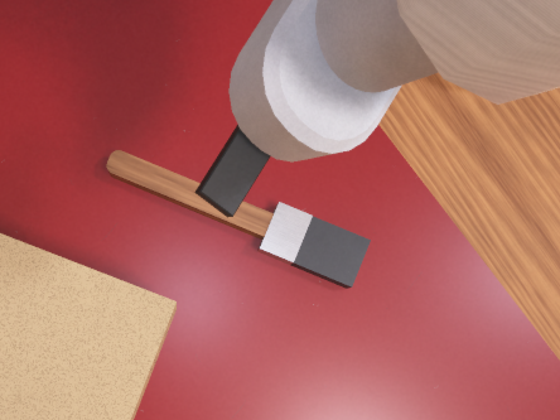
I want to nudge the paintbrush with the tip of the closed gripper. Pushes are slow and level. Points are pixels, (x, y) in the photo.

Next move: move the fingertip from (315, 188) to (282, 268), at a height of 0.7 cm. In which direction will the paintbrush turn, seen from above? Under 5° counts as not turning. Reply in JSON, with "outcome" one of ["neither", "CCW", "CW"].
{"outcome": "CW"}
